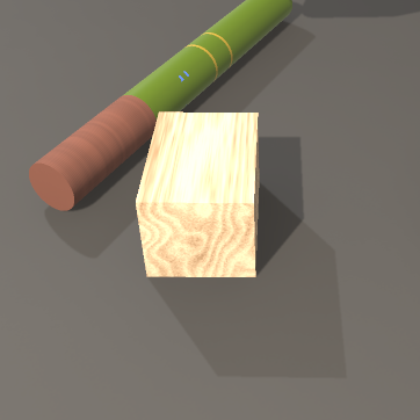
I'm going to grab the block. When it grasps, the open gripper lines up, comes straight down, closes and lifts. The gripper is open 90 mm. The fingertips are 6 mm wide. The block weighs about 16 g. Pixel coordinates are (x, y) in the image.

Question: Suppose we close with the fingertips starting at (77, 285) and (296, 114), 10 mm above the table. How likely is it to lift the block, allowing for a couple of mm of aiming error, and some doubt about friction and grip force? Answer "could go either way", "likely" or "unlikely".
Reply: could go either way
